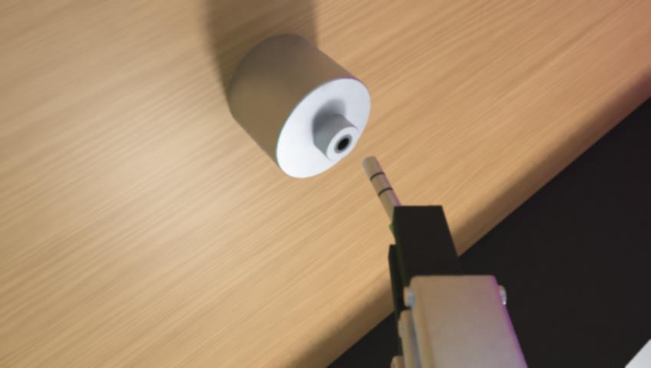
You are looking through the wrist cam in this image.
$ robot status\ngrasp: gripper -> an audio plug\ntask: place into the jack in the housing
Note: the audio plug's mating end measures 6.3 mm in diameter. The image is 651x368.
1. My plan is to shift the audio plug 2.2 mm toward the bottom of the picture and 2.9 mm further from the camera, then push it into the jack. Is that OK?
No. Swing the audio plug's tail end 18° toward the top of the picture and 4° further from the camera, pivoting on its leading end. Then make that move, and slide it straight in.
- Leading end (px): [368, 159]
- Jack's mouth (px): [343, 144]
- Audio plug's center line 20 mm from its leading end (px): [389, 199]
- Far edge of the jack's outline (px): [346, 146]
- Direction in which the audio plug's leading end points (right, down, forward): [-0.34, -0.80, 0.49]
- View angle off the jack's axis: 57°
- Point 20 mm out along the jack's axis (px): [374, 172]
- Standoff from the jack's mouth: 15.6 mm
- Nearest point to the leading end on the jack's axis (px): [367, 165]
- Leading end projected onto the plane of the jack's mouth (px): [343, 137]
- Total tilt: 18°
